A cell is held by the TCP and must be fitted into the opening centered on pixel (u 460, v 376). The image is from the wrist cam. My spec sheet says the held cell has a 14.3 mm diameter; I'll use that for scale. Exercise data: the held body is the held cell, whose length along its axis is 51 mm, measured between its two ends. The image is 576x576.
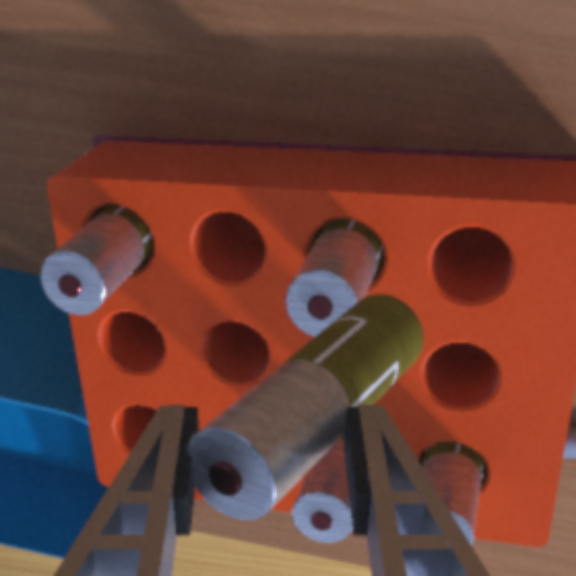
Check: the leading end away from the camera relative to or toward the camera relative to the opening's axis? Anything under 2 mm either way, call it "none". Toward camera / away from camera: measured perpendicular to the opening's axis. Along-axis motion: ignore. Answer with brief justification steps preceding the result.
Leading end at (386, 332), opening at (460, 376)
Gap along the axis ≈ 40.1 mm
Pushed straight in, it lands at (417, 245)
Its miss has a component of 118.0 px toward the camera
Scale that way ≈ 4.21 px/mm
Offset = 118.0 / 4.21 = 28.0 mm
Final answer: toward
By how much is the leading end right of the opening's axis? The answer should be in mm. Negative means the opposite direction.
-16.1
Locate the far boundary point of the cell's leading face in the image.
(378, 366)
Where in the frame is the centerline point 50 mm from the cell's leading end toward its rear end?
(228, 476)
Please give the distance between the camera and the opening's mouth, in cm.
20.8 cm
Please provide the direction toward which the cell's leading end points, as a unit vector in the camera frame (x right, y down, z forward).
[0.51, -0.47, 0.72]
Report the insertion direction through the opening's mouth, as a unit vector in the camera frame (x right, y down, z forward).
[0.26, -0.55, 0.80]
